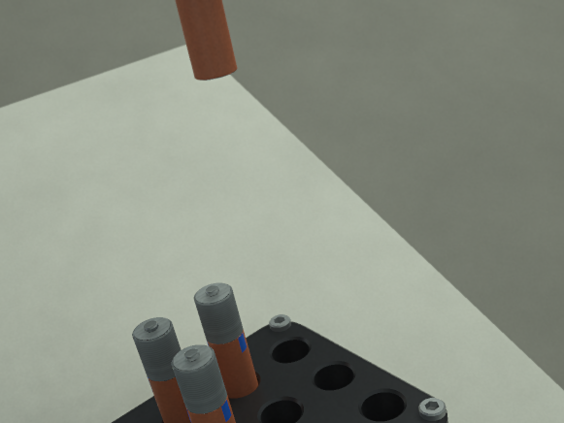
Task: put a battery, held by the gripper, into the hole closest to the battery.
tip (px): [216, 74]
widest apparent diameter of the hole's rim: 38 px
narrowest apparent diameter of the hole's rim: 23 px
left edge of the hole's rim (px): [271, 354]
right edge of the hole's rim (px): [308, 345]
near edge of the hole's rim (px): [292, 360]
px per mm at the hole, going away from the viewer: 2.0
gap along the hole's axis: 84 mm
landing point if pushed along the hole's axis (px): [283, 351]
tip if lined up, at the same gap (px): [224, 72]
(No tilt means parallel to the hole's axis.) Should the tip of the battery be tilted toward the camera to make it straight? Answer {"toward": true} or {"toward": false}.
{"toward": false}
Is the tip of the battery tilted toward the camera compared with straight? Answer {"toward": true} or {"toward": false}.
{"toward": true}
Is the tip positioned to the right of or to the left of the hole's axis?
left
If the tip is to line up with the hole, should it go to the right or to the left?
right
